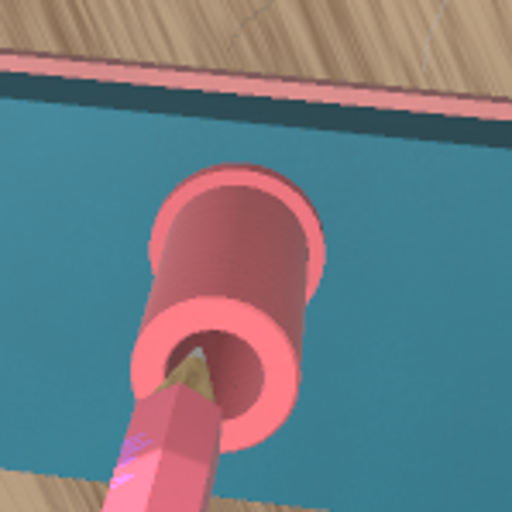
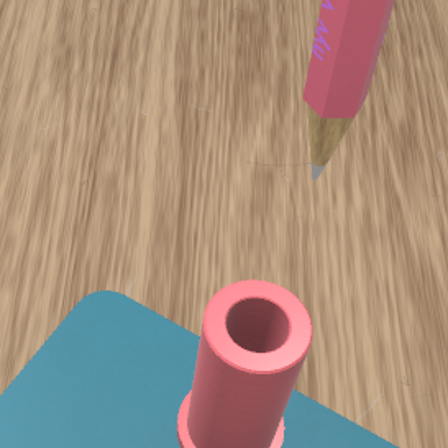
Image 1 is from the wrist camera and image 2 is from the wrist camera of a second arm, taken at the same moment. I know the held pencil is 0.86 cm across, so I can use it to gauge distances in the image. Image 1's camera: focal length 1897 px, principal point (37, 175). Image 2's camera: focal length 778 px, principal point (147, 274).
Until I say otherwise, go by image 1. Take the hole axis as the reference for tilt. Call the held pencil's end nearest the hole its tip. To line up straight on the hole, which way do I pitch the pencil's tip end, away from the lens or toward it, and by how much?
Away from the lens, 2°
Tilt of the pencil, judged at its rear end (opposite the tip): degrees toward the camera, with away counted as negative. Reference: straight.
-2°
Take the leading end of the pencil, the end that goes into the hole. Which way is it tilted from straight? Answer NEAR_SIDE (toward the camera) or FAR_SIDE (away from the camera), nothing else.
NEAR_SIDE
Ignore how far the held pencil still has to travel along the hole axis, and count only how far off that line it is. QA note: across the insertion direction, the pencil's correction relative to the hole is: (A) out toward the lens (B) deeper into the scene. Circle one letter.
B
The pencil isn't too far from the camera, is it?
No, it isn't.
